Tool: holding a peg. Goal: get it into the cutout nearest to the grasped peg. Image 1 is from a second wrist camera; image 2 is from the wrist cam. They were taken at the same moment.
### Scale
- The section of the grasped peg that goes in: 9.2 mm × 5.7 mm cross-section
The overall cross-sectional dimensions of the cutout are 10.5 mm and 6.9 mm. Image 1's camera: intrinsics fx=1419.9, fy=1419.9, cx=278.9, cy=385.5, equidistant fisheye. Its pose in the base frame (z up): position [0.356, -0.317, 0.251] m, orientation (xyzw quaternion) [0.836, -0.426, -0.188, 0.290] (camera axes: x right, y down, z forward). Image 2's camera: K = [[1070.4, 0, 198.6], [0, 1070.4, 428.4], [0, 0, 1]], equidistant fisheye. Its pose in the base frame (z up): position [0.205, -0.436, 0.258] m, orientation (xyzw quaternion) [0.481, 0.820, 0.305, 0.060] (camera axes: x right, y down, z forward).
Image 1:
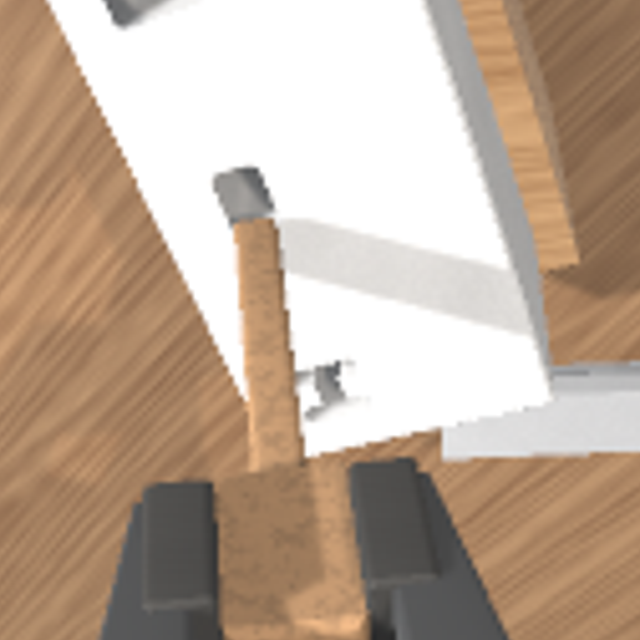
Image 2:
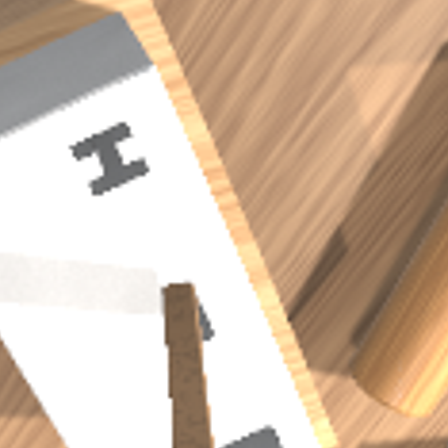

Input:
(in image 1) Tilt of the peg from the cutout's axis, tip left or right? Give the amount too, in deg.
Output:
Left, 7.2 degrees
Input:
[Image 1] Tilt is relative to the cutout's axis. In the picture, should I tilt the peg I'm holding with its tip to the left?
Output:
No
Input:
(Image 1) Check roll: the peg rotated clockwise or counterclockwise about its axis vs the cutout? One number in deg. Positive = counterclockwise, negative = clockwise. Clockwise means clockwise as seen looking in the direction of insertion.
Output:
-15.4
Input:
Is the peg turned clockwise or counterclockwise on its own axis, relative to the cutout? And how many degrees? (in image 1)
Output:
Clockwise, 15.4 degrees
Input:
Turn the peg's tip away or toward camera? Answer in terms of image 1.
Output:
toward
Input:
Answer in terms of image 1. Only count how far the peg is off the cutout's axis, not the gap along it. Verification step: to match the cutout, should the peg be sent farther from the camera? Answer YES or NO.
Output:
NO
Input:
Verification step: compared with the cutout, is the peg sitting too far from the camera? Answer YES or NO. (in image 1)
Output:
YES
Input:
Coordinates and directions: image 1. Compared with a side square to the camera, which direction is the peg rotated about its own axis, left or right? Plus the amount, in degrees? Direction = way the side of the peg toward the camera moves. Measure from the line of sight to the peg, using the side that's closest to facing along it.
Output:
Left, 0.5 degrees
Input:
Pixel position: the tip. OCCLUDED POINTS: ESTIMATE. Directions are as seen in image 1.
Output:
[258, 249]
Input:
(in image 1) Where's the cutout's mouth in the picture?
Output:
[245, 201]
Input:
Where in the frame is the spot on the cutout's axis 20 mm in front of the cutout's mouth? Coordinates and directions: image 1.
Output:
[231, 292]
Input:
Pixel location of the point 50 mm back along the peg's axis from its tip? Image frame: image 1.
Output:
[284, 509]
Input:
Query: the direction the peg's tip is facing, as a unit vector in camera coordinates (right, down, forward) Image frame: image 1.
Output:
[-0.06, -0.61, 0.79]
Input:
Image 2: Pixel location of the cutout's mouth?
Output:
[188, 322]
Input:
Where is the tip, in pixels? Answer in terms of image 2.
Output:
[180, 306]
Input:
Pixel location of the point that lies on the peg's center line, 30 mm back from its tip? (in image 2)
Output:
[191, 410]
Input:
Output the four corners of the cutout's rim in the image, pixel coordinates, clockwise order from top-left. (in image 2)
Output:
[159, 307], [195, 290], [217, 337], [182, 353]
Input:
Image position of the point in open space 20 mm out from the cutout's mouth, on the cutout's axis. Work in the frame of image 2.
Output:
[212, 381]
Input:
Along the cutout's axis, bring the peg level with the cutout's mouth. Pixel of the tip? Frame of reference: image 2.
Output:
[177, 297]
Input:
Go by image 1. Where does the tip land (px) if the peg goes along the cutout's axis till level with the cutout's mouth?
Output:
[260, 235]
